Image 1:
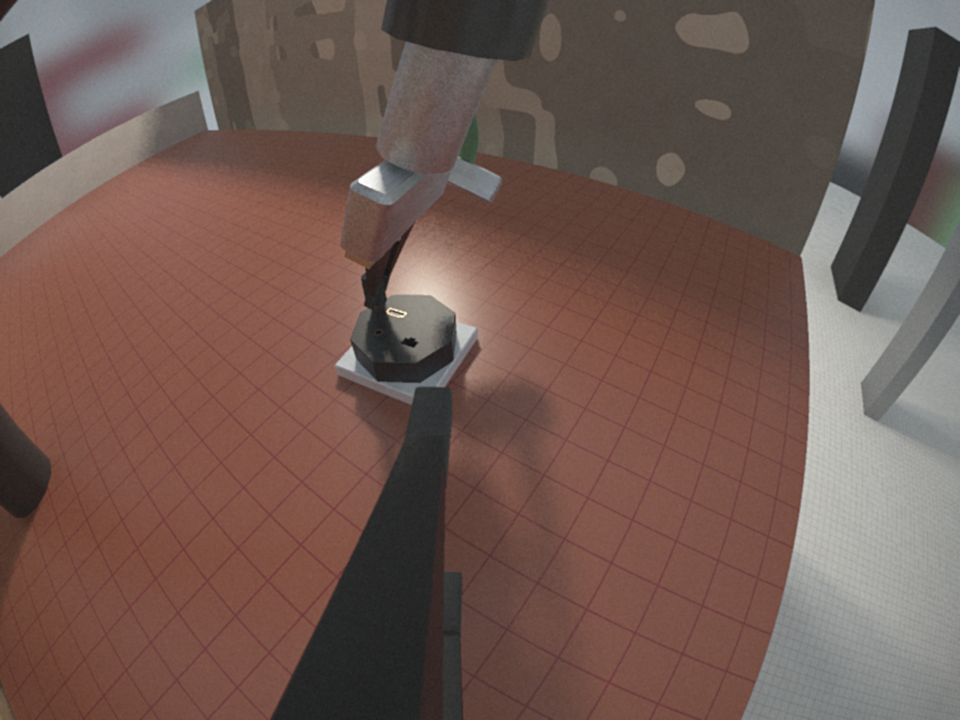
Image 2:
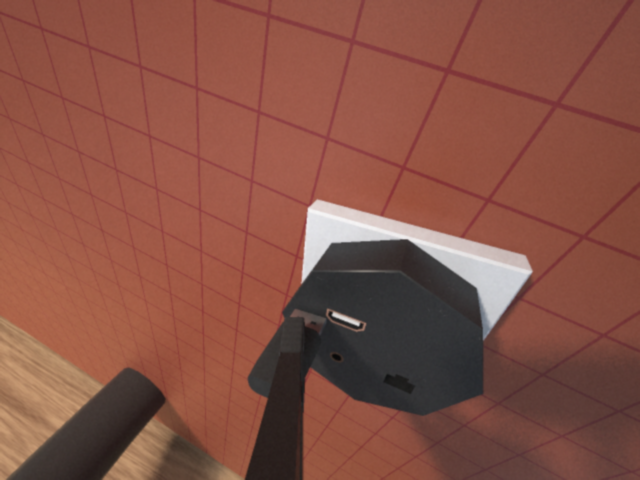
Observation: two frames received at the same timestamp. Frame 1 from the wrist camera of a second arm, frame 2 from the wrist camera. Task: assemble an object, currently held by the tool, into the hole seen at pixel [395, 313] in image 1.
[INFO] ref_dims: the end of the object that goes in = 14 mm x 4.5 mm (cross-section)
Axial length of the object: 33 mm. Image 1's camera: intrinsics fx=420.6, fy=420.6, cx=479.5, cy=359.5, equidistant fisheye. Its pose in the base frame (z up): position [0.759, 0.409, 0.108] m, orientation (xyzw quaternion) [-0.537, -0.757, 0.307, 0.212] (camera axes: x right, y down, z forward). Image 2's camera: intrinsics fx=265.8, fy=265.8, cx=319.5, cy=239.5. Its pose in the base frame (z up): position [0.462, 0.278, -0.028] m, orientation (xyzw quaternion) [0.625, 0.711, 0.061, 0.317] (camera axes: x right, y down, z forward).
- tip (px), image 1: (378, 310)
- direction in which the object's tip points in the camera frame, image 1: [0.01, 0.69, 0.72]
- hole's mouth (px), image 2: (345, 321)
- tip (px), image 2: (310, 316)
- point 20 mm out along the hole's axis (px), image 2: (327, 364)
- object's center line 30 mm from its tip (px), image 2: (273, 382)
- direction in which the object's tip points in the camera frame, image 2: [0.38, -0.48, 0.79]
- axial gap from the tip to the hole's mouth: 1.1 mm
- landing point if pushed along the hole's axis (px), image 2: (311, 315)
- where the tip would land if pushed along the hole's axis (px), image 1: (378, 311)
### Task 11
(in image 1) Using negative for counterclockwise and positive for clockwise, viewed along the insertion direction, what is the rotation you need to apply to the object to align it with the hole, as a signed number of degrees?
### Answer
+6°
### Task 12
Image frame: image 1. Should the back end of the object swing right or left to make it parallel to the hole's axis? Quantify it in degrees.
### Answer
0 degrees
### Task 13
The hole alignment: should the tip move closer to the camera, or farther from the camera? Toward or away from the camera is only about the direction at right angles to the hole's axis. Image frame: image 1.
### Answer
closer
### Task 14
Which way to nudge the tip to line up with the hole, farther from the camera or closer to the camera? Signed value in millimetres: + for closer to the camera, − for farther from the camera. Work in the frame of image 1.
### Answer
6.3
